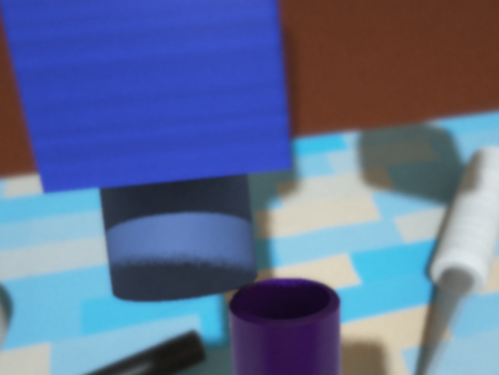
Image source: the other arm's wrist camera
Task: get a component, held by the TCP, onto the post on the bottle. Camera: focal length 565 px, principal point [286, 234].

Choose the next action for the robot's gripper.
Tilt the component's back end 13 degrees closer to the camera, pivoting on its leading end. Move the component 10.1 mm right and 1.3 mm closer to the camera. Then push it straight on.
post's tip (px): [284, 298]
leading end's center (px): [186, 285]
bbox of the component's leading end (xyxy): [112, 272, 257, 303]
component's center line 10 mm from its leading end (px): [176, 190]
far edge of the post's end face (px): [278, 276]
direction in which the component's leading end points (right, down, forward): [0.09, 0.99, 0.11]
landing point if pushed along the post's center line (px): [188, 300]
